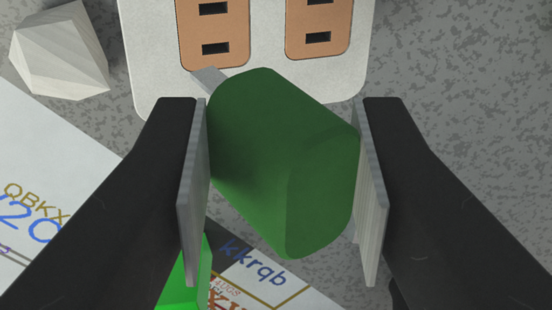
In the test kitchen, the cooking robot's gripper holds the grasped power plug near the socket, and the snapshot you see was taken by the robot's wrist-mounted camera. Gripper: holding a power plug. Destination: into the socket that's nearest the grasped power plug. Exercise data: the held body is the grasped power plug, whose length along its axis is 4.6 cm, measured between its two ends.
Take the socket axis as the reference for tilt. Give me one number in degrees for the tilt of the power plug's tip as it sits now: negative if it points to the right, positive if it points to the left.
+20°

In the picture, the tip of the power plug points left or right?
left

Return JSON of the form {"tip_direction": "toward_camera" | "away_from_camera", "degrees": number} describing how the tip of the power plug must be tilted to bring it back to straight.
{"tip_direction": "away_from_camera", "degrees": 6}

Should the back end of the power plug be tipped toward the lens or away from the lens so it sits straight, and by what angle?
Toward the lens, 6°

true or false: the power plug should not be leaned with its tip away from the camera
false

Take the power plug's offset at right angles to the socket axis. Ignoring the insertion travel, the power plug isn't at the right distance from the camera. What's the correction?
Move it farther from the camera.

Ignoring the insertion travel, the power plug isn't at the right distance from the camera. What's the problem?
It's too close to the camera.

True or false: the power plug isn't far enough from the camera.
True

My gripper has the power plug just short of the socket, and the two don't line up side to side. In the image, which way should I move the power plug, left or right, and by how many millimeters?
Right, 9 mm
